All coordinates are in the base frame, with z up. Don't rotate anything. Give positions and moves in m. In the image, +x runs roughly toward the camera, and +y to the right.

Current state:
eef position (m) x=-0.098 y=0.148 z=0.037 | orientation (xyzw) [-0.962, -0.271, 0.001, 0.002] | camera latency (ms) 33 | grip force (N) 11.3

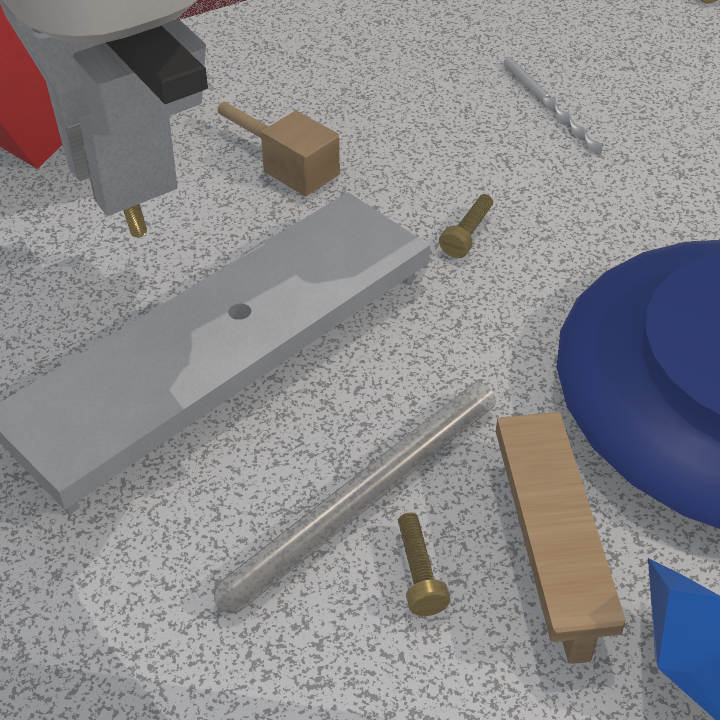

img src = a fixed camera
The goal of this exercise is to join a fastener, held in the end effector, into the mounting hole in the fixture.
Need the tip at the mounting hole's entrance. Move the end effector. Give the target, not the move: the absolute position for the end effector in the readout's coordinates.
x=-0.066 y=0.178 z=0.036
